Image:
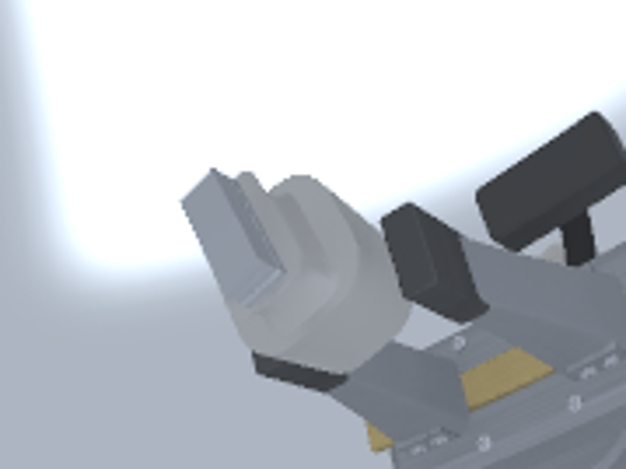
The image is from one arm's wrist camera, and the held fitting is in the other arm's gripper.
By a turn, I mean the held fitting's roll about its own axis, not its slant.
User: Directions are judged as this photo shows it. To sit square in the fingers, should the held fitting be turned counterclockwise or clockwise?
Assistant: clockwise
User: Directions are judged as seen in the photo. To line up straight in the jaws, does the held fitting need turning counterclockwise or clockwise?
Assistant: clockwise
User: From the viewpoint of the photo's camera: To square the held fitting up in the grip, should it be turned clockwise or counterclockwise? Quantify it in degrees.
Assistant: 14.3° clockwise
